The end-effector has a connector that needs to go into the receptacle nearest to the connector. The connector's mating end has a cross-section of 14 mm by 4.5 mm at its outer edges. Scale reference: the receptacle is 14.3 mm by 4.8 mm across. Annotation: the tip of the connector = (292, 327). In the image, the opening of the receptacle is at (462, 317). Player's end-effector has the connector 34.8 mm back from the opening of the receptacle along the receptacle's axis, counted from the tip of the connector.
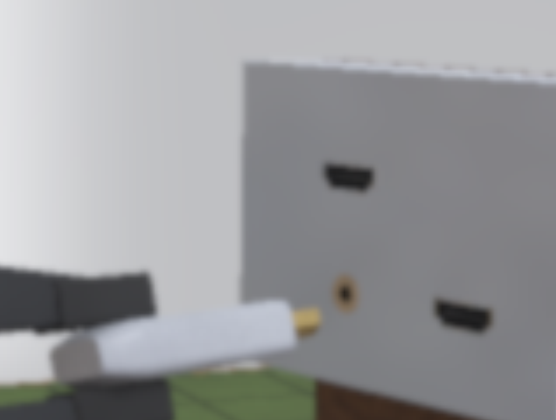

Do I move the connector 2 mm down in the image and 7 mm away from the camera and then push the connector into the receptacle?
Not yet. That move goes the wrong way. Tilt the connector's back end 8° away from the camera, pivoting on its leading end. Twist it 16° clockwise, as seen from its back end. Shift the connector 2 mm down in the image and 7 mm towards the camera. Then push it straight in.
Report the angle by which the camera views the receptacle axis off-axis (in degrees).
45
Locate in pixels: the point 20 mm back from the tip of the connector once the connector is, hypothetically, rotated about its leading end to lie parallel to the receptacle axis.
(200, 338)
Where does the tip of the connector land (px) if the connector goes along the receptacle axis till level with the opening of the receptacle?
(434, 309)
